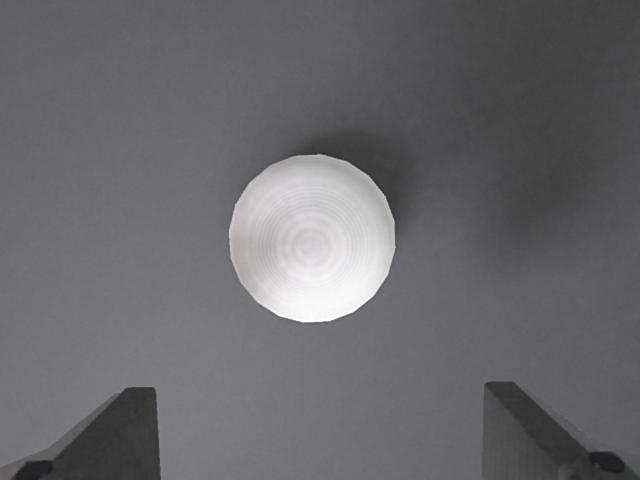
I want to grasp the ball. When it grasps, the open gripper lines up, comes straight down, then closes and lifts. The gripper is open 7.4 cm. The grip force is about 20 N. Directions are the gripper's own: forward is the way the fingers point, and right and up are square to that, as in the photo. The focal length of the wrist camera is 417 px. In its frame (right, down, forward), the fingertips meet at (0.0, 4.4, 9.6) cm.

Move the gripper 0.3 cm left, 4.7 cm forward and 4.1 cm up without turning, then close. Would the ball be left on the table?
No

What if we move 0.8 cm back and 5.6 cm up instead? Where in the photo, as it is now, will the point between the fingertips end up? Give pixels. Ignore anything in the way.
(317, 184)

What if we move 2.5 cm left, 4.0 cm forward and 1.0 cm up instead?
(240, 335)

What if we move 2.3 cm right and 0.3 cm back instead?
(424, 439)

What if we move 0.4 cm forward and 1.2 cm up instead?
(320, 373)

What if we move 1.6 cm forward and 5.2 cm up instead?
(317, 203)
